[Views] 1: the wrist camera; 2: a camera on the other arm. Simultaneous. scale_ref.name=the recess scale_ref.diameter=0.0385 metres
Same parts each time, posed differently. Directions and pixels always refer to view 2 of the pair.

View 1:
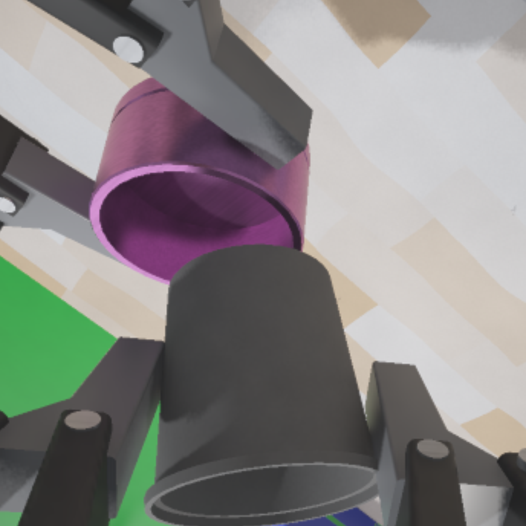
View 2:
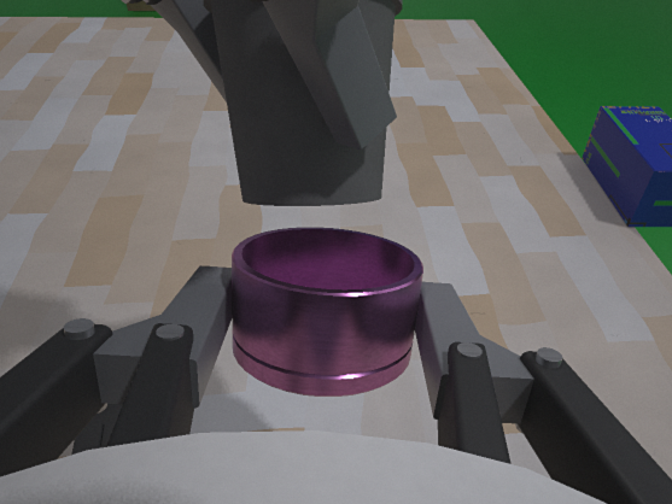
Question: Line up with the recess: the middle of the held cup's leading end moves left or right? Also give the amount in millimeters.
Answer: right, 4.6 mm
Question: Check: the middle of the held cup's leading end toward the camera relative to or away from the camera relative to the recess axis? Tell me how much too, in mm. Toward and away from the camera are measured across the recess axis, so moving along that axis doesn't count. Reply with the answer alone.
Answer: away, 11.0 mm
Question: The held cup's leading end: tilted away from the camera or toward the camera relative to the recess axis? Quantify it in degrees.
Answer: toward, 8°
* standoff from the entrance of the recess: 9.9 mm

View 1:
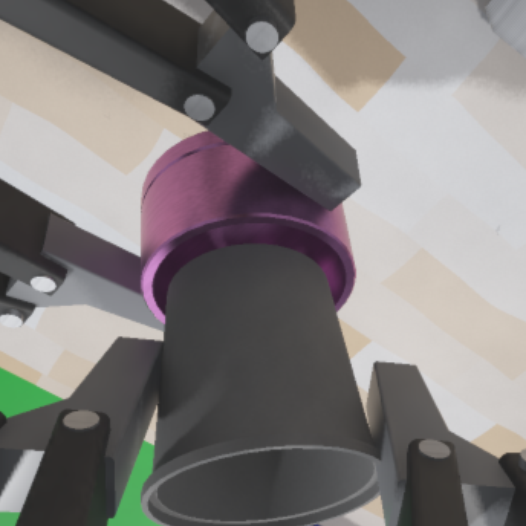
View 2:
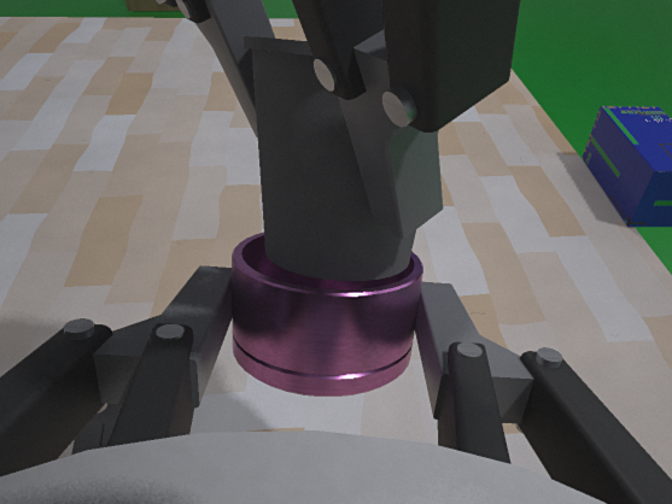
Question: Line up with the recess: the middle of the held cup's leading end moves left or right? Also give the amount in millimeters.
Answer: left, 1.9 mm
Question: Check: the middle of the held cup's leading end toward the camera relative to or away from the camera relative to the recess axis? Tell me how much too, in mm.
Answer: away, 1.0 mm
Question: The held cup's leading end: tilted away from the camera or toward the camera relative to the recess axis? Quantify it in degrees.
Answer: 0°
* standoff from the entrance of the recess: 0.2 mm
